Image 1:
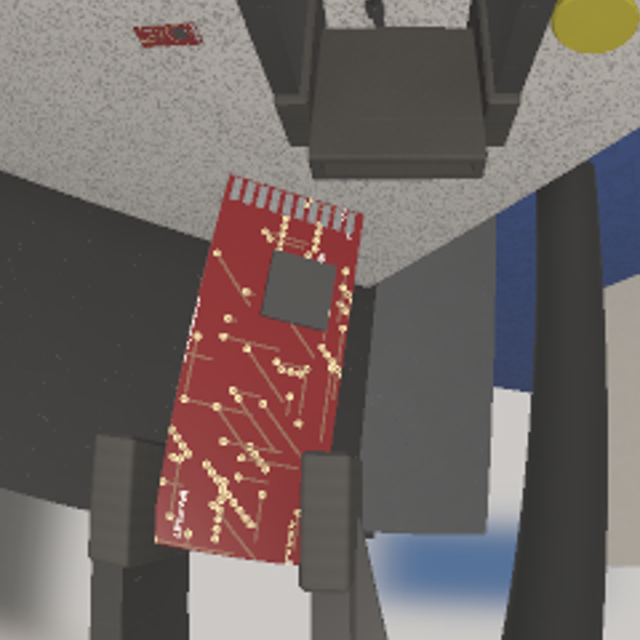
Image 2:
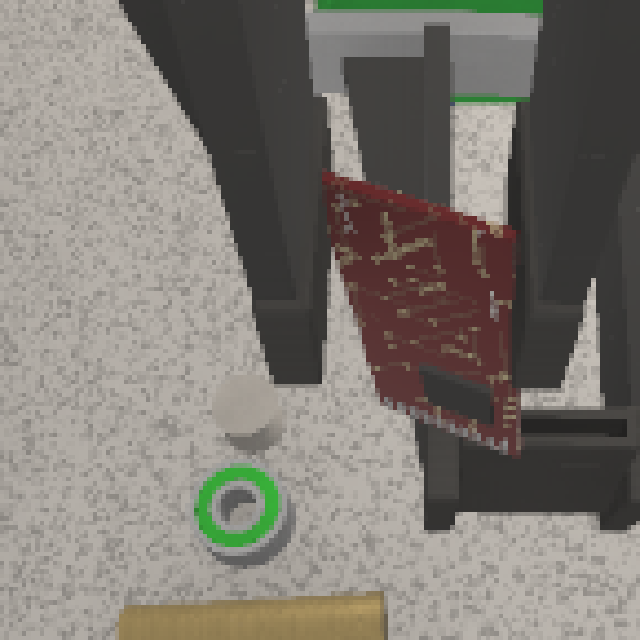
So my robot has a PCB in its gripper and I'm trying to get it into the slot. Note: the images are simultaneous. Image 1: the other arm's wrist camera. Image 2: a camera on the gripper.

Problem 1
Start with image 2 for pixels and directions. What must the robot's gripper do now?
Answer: Tilt the PCB's back end 6 degrees right and 3 degrees farther from the camera, pivoting on its tip. Twist it 25 degrees counterclockwise, as seen from its back end. Move the PCB 14.5 mm right and 5.1 mm farther from the camera. Then slide it straight in.

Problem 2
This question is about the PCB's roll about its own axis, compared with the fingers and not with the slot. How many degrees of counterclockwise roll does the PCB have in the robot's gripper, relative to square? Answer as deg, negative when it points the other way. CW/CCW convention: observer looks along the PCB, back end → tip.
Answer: -24
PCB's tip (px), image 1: (297, 196)
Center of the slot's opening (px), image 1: (397, 169)
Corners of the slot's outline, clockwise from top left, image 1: (321, 164), (473, 163), (471, 173), (323, 174)
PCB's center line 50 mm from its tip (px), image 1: (236, 537)
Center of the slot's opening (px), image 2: (552, 426)
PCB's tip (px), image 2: (450, 427)
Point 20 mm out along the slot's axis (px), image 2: (572, 359)
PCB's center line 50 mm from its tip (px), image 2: (414, 218)
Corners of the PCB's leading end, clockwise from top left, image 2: (386, 396), (522, 448), (517, 458), (381, 405)
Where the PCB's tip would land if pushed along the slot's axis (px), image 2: (449, 437)
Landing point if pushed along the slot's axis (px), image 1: (298, 176)

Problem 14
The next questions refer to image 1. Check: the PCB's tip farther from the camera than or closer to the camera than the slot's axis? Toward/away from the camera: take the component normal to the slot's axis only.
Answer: Farther

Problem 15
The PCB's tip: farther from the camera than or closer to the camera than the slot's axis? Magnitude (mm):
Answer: Farther, 3.5 mm
